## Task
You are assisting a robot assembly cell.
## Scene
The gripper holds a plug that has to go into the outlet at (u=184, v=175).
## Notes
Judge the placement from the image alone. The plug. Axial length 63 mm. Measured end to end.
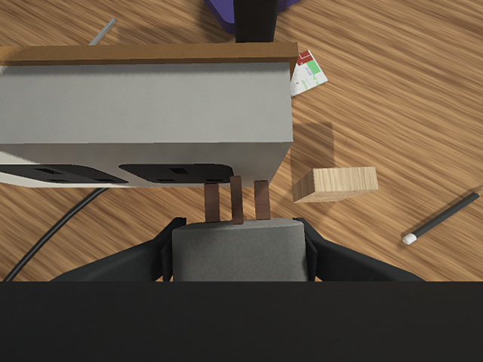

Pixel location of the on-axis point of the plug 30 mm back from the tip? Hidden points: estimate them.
(239, 255)
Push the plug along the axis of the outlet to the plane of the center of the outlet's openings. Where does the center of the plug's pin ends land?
(235, 175)
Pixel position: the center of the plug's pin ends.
(235, 179)
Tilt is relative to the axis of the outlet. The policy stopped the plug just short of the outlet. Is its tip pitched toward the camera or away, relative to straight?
Its tip is pitched toward the camera.
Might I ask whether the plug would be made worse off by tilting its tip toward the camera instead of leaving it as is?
Yes
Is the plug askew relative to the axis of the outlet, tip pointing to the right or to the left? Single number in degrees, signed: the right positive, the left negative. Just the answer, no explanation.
-3.9
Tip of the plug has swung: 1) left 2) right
1
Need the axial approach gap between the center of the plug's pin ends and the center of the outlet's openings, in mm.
2 mm
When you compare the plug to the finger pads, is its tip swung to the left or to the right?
left
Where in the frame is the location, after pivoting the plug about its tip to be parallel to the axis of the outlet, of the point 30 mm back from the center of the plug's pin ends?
(235, 256)
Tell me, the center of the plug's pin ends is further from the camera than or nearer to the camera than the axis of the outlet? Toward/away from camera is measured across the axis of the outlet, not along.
nearer
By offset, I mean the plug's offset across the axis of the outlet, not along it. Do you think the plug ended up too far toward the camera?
Yes
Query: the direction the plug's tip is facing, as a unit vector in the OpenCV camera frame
[-0.05, -0.99, 0.12]
